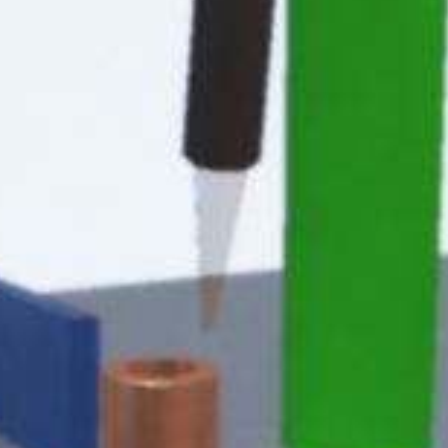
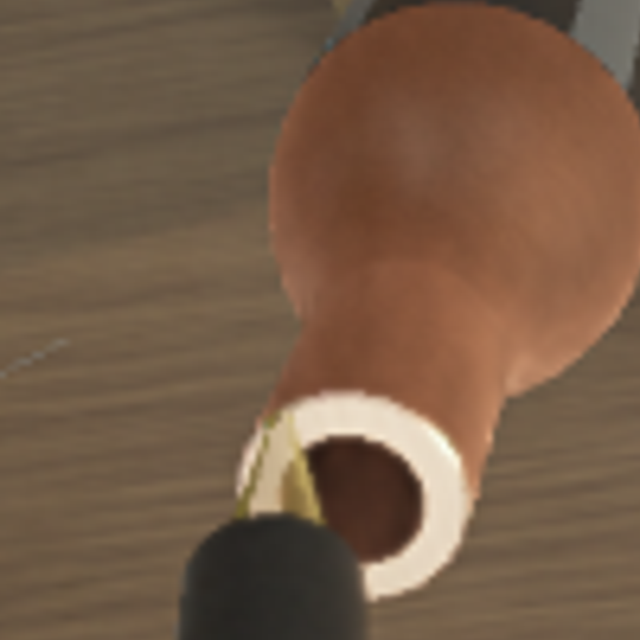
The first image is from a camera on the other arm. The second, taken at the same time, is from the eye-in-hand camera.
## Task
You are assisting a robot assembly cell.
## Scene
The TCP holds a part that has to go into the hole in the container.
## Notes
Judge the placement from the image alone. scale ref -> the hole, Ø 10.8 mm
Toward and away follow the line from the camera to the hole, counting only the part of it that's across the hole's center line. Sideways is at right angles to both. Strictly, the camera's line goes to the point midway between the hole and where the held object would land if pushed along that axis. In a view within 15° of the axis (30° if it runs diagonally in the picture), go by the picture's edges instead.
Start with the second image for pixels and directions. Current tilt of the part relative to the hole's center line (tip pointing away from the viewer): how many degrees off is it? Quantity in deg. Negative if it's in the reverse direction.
4.8
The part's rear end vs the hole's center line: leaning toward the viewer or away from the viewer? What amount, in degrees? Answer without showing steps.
toward, 4.8°
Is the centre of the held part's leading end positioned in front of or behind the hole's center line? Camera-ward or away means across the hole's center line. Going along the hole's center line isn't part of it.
in front
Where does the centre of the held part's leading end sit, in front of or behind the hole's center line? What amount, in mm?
in front, 6 mm
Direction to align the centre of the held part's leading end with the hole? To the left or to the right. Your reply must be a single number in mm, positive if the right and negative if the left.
7
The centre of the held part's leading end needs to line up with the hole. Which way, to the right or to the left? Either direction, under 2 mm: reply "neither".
right
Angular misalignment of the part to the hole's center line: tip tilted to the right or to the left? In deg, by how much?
left, 8.8°
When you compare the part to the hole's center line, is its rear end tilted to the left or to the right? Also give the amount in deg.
right, 8.8°
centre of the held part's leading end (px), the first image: x=206, y=330
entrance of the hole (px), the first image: x=159, y=367
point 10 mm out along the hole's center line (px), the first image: x=158, y=298
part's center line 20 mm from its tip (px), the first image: x=217, y=198
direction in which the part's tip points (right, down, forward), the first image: [-0.07, 0.88, 0.47]
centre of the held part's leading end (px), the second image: x=281, y=419
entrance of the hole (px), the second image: x=352, y=501
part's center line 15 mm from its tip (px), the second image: x=278, y=513
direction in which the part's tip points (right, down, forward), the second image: [-0.17, -0.46, 0.87]
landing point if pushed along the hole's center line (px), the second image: x=292, y=395
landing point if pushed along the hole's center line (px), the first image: x=206, y=357
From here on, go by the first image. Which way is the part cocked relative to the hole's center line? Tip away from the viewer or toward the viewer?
away
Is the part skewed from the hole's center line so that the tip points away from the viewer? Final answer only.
yes
